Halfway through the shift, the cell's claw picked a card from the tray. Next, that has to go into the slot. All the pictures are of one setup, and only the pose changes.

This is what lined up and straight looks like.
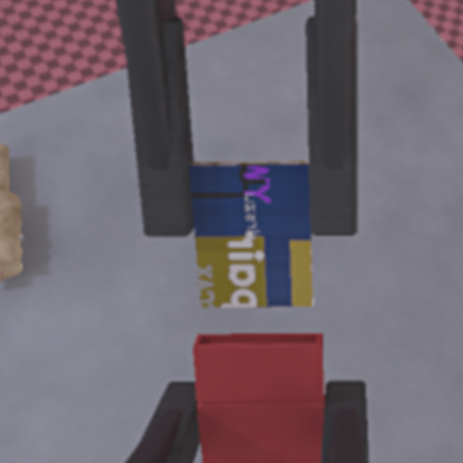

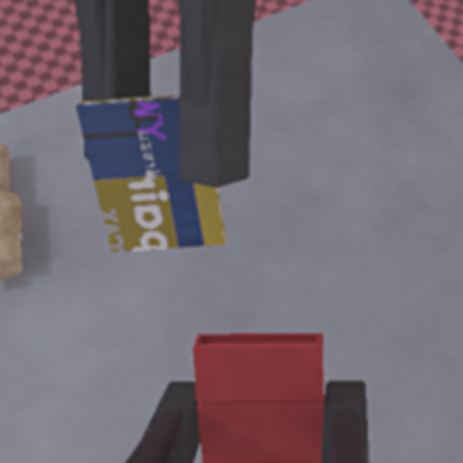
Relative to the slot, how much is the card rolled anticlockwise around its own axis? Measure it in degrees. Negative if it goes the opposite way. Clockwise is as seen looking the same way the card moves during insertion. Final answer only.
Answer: -0.9

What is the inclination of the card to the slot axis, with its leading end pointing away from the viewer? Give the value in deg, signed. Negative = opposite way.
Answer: 4.3

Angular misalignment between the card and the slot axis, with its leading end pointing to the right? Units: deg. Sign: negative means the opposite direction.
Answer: 5.2
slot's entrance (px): (258, 339)

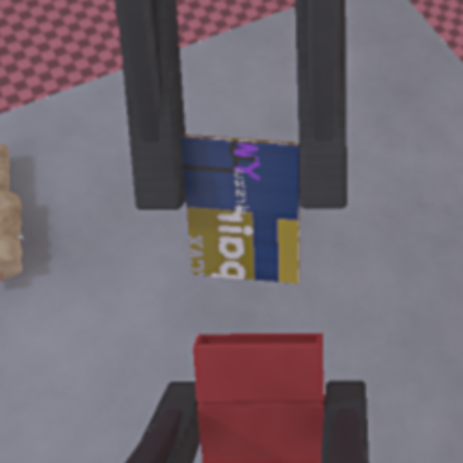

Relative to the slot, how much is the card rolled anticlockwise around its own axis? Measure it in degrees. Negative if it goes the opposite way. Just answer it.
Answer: -8.1

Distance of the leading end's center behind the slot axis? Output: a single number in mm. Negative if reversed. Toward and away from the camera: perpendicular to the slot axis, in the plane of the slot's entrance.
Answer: 5.3

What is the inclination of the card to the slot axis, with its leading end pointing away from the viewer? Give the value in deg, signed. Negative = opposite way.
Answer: 4.7

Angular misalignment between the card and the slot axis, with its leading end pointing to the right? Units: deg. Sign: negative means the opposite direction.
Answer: -0.9
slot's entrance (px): (258, 339)

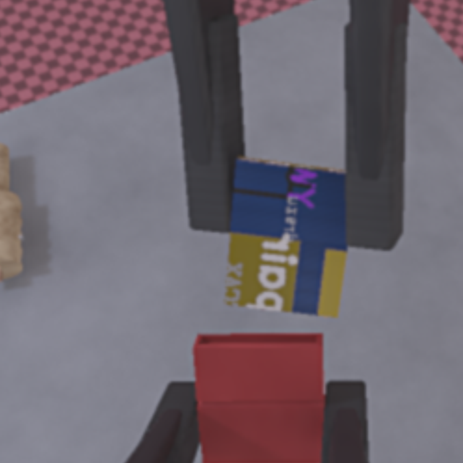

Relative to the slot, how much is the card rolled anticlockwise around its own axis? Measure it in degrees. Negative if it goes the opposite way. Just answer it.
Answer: -0.4

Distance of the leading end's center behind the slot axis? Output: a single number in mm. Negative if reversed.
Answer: -3.8

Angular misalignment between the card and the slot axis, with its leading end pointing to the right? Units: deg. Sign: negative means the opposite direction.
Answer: -7.8
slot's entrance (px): (258, 339)

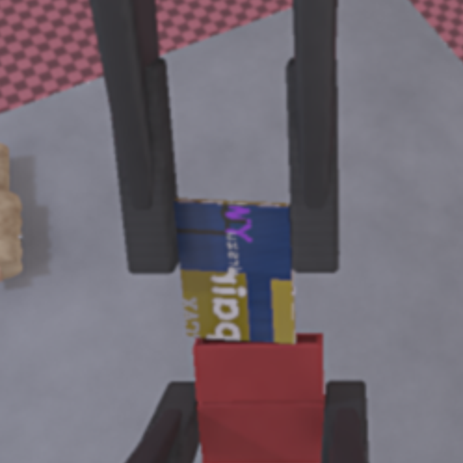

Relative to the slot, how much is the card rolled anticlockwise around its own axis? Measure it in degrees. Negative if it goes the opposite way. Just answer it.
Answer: -7.9

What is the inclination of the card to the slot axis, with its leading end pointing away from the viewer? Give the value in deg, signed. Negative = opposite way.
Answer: 2.2

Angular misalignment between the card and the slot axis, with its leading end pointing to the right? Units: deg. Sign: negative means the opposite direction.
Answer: 0.3
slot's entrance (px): (258, 339)

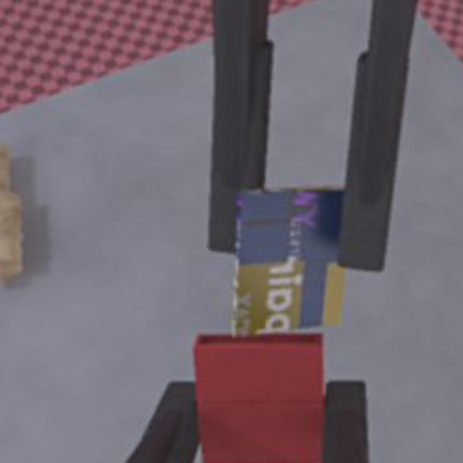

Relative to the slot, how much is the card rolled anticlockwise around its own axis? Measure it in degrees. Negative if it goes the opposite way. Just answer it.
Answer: 22.3

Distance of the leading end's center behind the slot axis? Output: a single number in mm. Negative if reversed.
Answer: -1.3

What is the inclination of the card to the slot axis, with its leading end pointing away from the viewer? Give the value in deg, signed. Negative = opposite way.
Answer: 0.7

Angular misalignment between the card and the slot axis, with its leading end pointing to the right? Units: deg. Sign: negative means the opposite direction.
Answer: -5.8
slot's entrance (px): (258, 339)

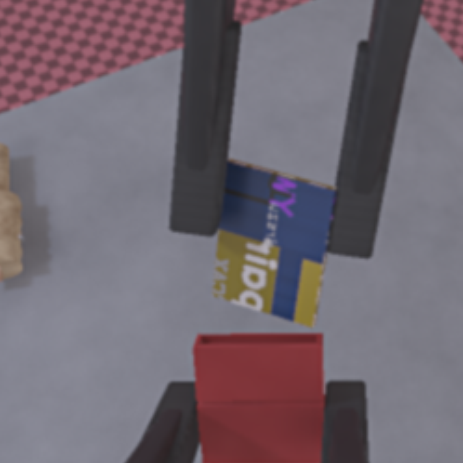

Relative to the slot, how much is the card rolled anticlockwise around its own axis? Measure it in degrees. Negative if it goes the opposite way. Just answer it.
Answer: -18.6

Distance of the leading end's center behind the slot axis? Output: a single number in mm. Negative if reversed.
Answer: 1.6

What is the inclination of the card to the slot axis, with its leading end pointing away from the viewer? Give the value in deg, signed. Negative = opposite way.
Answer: 3.6

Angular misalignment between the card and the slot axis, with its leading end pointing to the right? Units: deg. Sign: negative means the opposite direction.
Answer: -9.0
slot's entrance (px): (258, 339)
